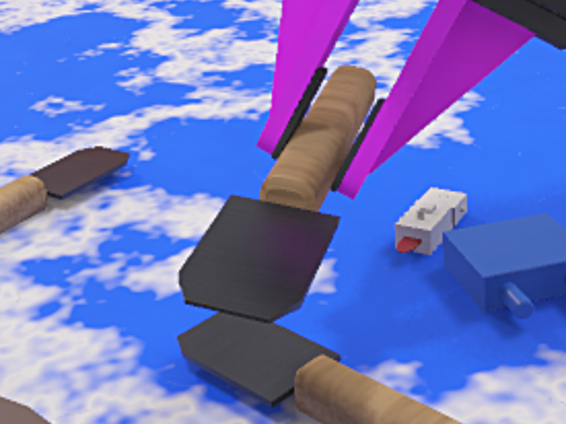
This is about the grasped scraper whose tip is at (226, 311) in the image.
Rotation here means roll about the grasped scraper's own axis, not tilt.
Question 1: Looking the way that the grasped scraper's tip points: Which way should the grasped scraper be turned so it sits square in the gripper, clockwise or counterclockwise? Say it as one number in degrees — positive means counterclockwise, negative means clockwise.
19
